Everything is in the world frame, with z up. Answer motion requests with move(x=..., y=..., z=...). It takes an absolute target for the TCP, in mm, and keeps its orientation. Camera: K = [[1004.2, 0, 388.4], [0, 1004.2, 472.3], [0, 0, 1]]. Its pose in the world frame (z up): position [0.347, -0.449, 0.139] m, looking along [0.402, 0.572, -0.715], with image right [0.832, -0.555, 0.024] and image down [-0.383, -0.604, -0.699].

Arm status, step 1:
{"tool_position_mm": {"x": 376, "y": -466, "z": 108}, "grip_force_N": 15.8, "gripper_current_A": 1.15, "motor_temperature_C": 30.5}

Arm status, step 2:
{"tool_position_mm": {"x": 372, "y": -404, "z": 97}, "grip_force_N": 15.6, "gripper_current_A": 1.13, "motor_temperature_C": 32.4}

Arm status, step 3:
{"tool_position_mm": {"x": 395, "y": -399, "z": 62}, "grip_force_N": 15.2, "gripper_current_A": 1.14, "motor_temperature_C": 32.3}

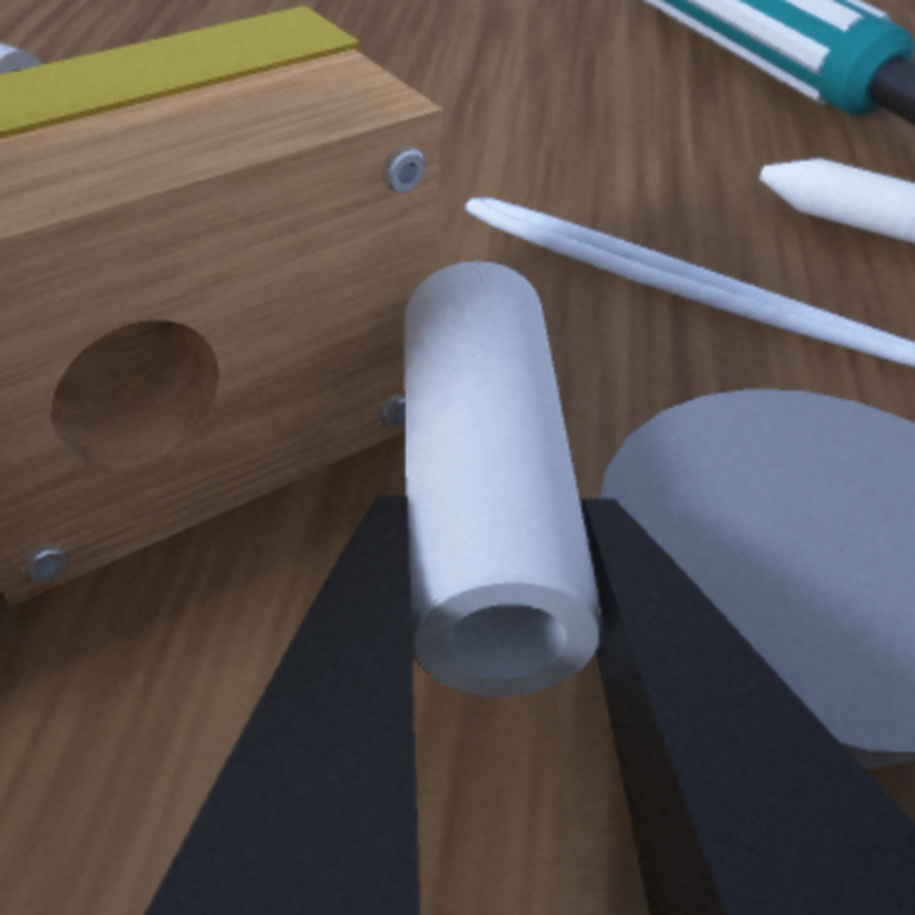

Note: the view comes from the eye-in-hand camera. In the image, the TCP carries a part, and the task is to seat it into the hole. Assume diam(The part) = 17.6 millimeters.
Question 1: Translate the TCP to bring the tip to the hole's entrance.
move(x=353, y=-393, z=64)

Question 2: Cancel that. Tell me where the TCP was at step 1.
{"x": 376, "y": -466, "z": 108}

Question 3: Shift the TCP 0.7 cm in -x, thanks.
move(x=388, y=-399, z=62)
